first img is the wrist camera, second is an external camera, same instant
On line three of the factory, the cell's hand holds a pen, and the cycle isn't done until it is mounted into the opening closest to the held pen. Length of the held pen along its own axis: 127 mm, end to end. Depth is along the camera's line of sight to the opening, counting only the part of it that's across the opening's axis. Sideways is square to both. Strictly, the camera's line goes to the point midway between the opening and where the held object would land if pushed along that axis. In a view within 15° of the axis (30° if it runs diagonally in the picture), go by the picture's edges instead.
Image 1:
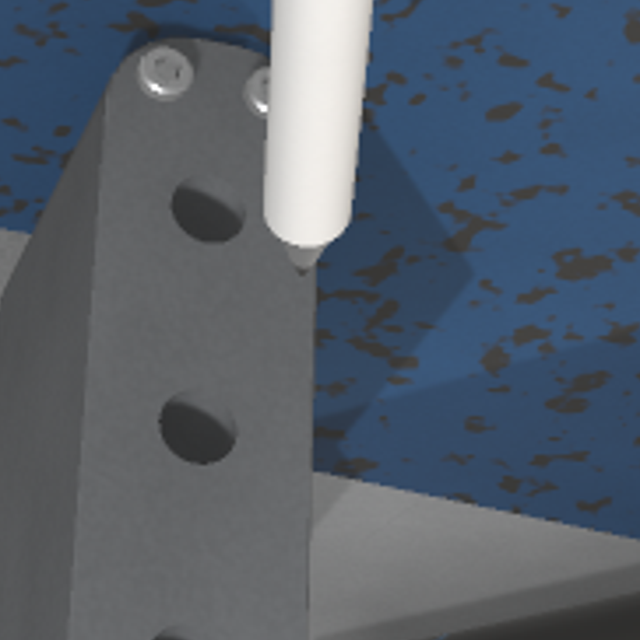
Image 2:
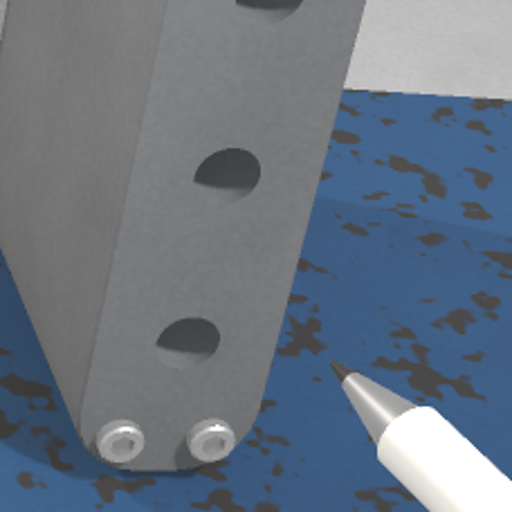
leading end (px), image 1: (302, 272)
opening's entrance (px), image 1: (198, 426)
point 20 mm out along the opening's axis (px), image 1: (261, 336)
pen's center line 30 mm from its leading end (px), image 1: (316, 89)
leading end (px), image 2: (333, 363)
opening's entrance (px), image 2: (227, 176)
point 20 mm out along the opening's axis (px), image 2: (292, 287)
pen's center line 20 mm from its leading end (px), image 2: (470, 496)
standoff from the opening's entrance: 31.5 mm
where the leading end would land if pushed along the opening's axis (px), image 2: (225, 180)
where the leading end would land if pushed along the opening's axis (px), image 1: (198, 421)
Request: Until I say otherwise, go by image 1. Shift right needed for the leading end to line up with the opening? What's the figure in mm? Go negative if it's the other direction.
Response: -0.1
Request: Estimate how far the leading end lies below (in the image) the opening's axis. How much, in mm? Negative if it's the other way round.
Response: -0.6
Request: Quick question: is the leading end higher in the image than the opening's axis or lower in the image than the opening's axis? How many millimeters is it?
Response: higher, 0.6 mm
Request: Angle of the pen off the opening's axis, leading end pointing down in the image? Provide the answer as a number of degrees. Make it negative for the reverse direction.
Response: 0
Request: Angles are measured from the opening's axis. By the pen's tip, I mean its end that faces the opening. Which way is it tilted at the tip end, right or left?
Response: right
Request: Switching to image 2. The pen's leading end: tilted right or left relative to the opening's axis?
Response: left
